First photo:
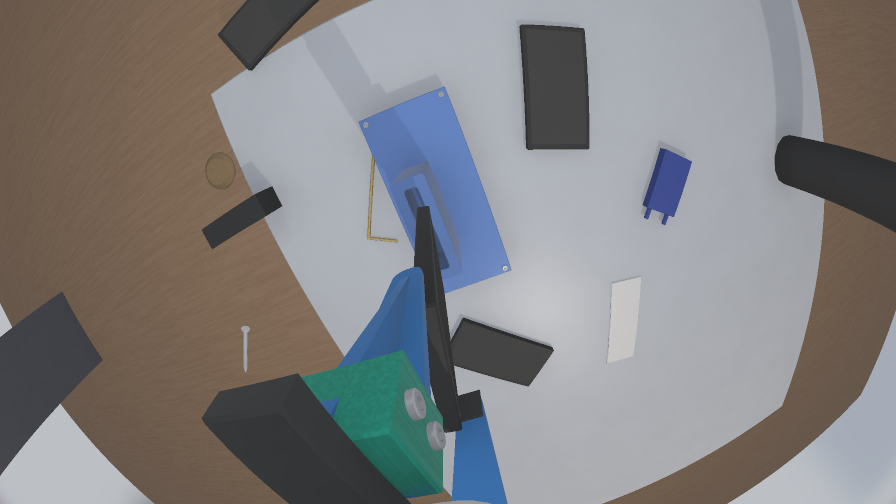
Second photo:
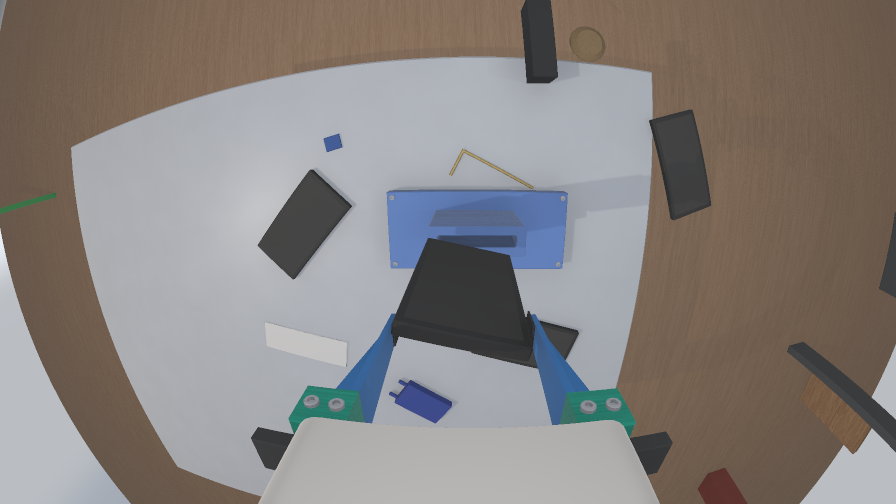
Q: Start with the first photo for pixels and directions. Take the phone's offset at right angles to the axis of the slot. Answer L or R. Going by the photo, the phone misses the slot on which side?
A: R
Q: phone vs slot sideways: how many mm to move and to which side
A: 4 mm, left
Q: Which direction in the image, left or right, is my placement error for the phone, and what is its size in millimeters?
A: Right, 4 mm
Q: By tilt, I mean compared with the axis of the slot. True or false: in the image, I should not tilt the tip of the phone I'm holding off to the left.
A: True
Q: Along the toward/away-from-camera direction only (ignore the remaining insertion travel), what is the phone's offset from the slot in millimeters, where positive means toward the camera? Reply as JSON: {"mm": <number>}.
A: {"mm": -6}
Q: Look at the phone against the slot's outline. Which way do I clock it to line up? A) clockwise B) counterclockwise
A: B
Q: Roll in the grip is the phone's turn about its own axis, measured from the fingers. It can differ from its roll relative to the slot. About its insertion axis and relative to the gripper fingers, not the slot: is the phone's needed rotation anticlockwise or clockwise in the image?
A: anticlockwise
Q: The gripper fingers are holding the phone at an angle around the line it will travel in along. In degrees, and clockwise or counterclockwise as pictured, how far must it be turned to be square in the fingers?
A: 12 degrees, counterclockwise
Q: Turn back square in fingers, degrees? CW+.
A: -12°
